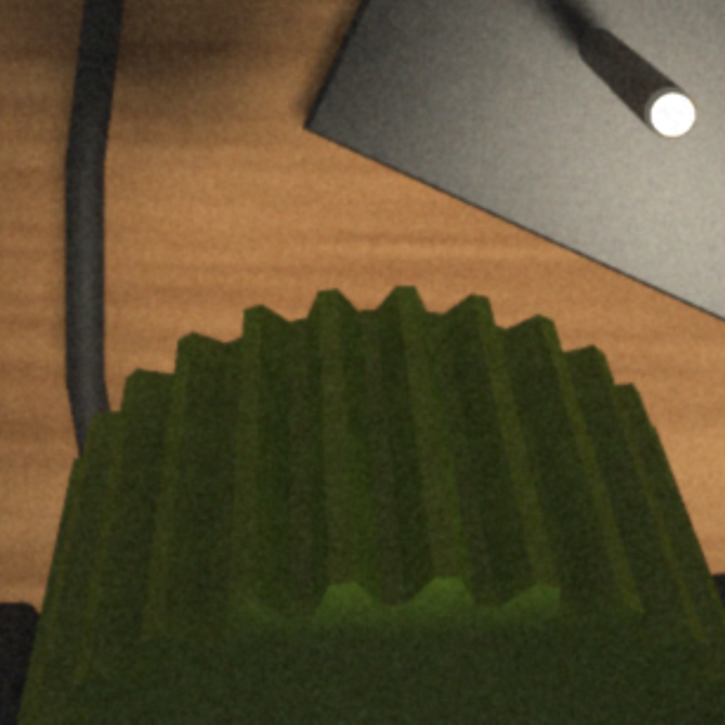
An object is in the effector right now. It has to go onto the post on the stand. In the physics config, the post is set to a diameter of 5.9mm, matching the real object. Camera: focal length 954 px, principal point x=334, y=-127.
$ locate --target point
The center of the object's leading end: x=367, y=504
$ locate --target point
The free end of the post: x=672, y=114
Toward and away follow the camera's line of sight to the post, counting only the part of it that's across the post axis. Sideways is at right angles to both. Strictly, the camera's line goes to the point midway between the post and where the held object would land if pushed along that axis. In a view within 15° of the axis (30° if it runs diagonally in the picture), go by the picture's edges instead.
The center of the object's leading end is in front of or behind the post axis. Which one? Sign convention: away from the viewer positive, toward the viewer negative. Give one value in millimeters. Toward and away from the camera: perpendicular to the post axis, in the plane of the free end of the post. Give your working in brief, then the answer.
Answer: Leading end at x=367, y=504, post at x=672, y=114
Gap along the axis ≈ 33.1 mm
Pushed straight on, it lands at x=359, y=293
Its miss has a component of 38.1 px away from the viewer
Scale that way ≈ 8.76 px/mm
Offset = 38.1 / 8.76 = 4.3 mm
Answer: 4.3
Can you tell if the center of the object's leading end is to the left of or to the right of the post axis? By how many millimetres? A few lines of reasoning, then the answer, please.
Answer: Leading end at x=367, y=504, post at x=672, y=114
Gap along the axis ≈ 33.1 mm
Pushed straight on, it lands at x=359, y=293
Its miss has a component of 359.3 px to the left
Scale that way ≈ 8.95 px/mm
Offset = 359.3 / 8.95 = 40.1 mm
Answer: Left, 40.1 mm
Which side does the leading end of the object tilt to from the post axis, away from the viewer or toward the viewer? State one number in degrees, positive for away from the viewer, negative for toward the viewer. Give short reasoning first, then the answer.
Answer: Leading end at x=367, y=504
10 mm back along its center line: x=379, y=652
If it were straight, that would be at x=372, y=611
The difference has a component of 47.8 px away from the viewer
At about 14.17 px/mm, that's 47.8 / 14.17 = 3.4 mm
Its rear end leans asin(3.4 / 10) = 20° that way, so its leading end points toward the viewer
Answer: -20
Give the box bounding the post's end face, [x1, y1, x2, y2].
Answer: [652, 94, 693, 134]
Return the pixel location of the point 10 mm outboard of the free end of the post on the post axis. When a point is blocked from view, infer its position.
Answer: x=707, y=145
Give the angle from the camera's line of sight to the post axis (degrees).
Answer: 25°
